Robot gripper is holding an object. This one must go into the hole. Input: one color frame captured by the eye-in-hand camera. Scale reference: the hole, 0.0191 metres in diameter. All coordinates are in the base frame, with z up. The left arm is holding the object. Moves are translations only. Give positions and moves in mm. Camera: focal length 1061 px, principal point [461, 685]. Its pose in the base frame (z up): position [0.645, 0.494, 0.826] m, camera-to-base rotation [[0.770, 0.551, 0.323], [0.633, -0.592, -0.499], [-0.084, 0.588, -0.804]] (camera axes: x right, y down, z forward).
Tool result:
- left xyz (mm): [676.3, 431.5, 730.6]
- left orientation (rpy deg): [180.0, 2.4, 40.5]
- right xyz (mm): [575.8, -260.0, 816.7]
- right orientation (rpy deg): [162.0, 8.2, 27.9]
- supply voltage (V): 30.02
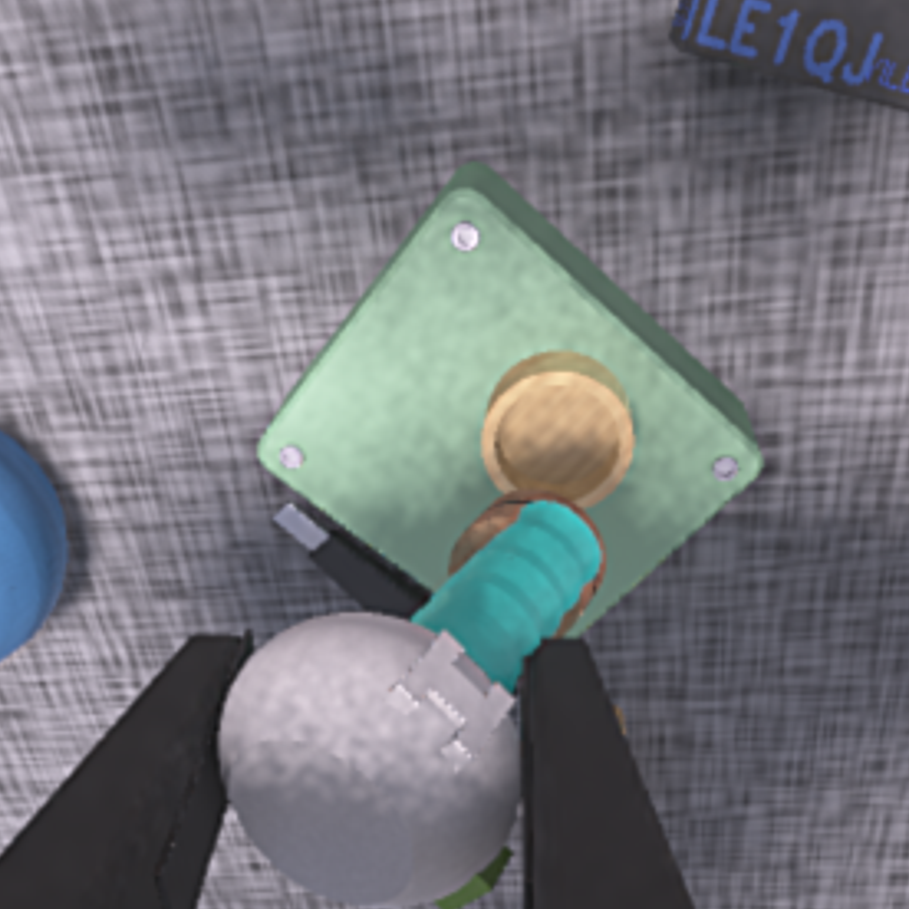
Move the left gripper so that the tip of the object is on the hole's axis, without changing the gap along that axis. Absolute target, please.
[676.6, 433.4, 730.6]
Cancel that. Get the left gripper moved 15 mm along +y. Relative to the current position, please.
[0.0, 15.0, 0.0]
